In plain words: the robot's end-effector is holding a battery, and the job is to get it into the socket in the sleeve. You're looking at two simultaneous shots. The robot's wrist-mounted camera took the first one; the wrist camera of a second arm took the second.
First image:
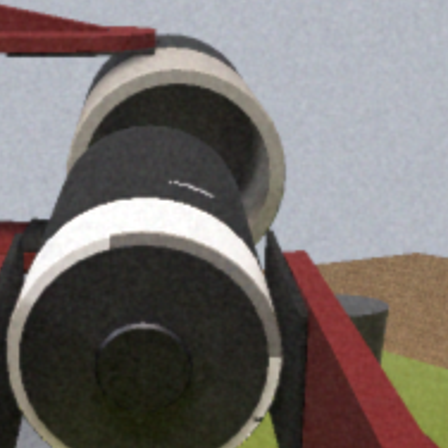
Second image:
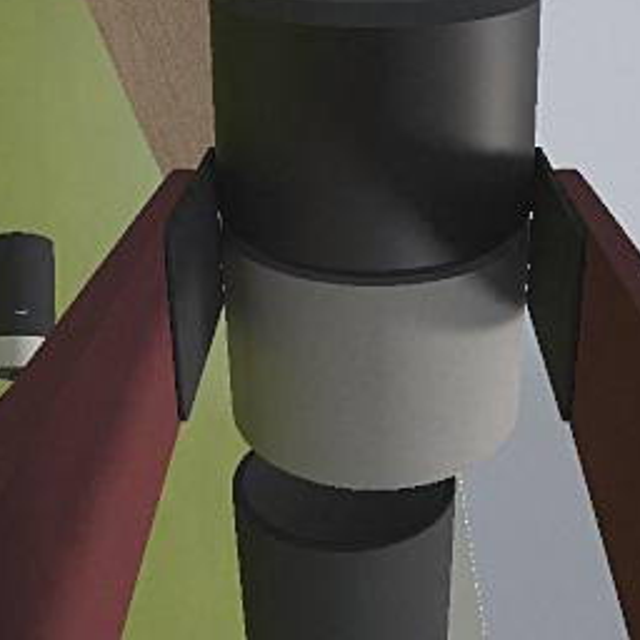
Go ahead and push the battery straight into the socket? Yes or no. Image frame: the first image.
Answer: No. Shift the battery 4 mm right and 4 mm up in the image. Then guide it straight in.
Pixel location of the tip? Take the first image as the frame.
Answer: (150, 215)
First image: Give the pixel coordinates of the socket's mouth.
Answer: (176, 176)
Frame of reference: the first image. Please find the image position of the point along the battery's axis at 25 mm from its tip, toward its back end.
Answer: (147, 274)
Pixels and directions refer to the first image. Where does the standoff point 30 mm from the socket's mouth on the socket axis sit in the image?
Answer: (185, 236)
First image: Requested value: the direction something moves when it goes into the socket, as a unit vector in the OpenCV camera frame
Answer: [0.00, -0.18, 0.98]
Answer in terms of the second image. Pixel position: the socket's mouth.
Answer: (375, 403)
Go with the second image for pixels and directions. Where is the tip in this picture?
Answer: (343, 478)
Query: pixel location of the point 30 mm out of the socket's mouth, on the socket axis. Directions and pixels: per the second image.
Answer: (375, 584)
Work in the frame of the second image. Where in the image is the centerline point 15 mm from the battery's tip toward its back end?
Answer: (345, 570)
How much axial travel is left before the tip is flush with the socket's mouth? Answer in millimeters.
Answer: 8 mm
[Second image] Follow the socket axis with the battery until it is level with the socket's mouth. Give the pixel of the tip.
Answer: (342, 423)
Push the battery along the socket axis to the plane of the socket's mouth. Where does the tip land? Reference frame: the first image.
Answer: (149, 200)
